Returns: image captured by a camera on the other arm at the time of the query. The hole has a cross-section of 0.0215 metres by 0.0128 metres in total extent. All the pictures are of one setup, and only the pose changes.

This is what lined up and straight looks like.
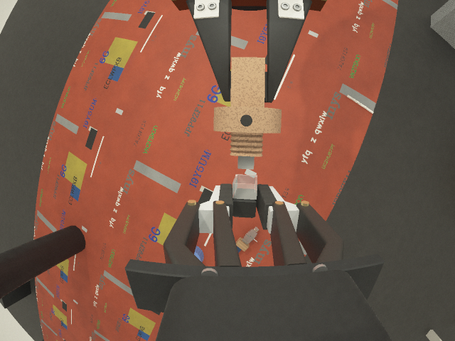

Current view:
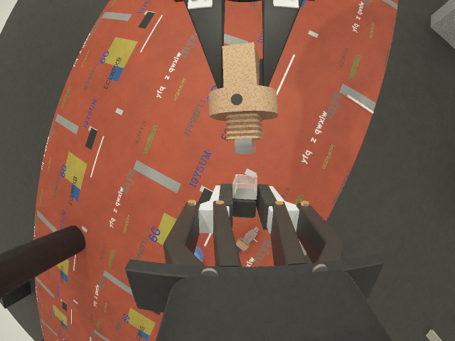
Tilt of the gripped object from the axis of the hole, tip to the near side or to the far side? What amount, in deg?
6° to the near side
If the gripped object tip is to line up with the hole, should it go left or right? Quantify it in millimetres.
0.3 mm right
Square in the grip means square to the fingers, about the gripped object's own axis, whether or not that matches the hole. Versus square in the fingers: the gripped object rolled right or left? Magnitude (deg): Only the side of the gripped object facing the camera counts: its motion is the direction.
8° left
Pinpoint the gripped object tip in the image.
(246, 153)
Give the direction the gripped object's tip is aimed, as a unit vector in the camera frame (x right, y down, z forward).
[0.04, 0.99, 0.11]
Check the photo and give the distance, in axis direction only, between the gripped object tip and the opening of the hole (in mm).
18.3

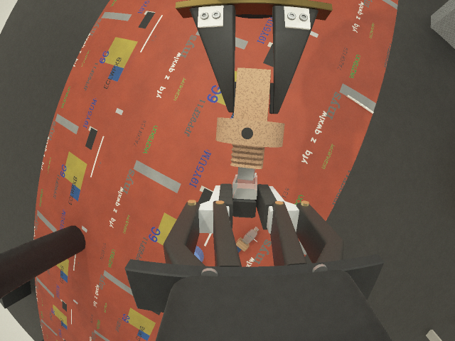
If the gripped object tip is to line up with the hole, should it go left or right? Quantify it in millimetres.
0.5 mm left
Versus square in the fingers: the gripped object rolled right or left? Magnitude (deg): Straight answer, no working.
4° left
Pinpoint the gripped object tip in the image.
(246, 176)
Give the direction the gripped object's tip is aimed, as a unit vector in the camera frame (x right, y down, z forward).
[-0.07, 0.97, 0.23]
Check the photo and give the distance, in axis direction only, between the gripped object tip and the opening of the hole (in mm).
1.8

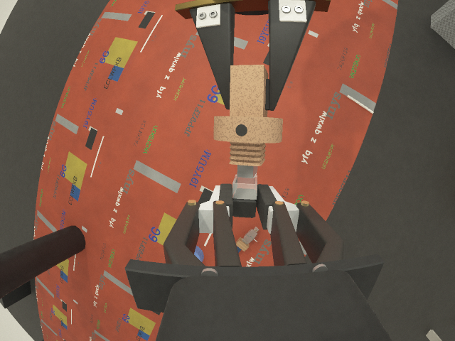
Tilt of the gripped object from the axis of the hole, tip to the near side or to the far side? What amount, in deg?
0°
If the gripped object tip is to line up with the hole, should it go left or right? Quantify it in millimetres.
1.2 mm left
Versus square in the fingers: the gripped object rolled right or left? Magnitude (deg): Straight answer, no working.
0°
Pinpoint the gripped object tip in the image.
(247, 174)
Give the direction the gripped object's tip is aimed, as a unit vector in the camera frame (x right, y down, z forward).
[-0.02, 0.97, 0.23]
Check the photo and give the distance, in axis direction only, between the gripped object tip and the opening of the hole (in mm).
3.6

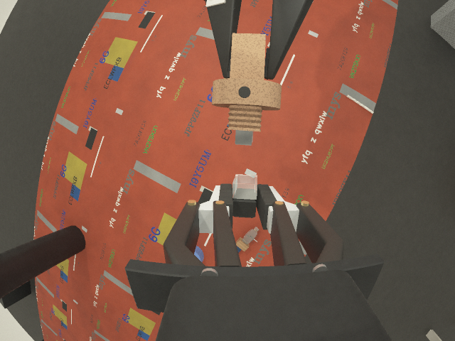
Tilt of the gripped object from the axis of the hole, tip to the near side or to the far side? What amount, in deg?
0°
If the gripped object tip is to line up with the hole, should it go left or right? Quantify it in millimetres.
1.8 mm right
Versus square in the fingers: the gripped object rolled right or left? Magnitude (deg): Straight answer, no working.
24° right
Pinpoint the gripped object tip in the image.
(244, 143)
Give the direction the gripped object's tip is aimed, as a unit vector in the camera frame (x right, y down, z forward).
[-0.05, 0.97, 0.23]
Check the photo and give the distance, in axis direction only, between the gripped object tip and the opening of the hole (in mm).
24.4

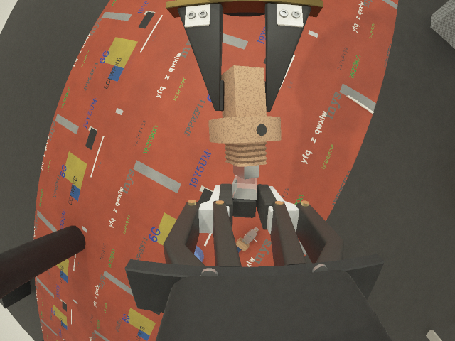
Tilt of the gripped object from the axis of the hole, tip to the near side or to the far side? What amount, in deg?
2° to the near side
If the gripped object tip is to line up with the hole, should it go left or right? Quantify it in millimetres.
0.2 mm right
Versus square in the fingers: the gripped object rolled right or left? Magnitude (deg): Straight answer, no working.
27° right
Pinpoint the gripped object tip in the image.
(245, 175)
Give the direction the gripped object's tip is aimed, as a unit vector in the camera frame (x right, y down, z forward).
[0.05, 0.98, 0.18]
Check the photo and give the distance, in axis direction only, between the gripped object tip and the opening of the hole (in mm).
2.7

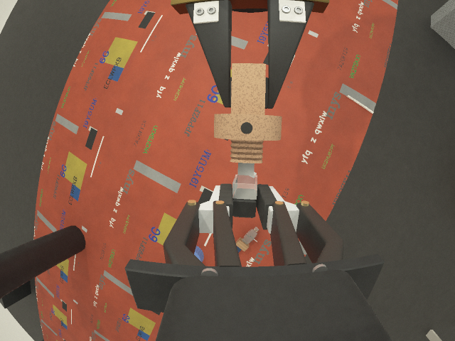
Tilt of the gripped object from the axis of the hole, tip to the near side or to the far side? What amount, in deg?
0°
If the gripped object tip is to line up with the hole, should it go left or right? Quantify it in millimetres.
0.2 mm left
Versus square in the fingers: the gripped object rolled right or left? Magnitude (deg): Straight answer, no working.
2° right
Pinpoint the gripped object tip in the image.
(246, 172)
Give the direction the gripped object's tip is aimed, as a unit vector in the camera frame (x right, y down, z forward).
[-0.02, 0.97, 0.23]
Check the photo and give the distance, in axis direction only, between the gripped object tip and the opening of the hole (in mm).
4.9

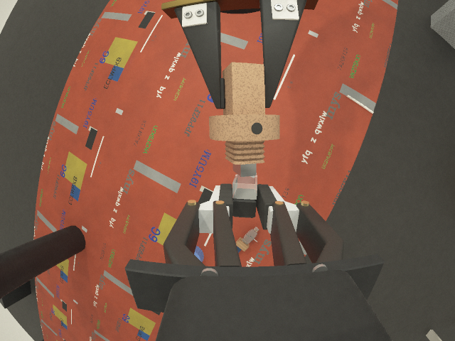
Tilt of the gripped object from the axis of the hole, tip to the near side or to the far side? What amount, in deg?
0°
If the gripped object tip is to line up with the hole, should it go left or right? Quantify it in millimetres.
1.4 mm right
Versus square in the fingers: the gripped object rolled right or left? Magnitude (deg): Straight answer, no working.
23° right
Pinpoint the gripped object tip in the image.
(243, 173)
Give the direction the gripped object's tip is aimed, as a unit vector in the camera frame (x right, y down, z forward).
[0.03, 0.97, 0.22]
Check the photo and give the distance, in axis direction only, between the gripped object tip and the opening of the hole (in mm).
4.5
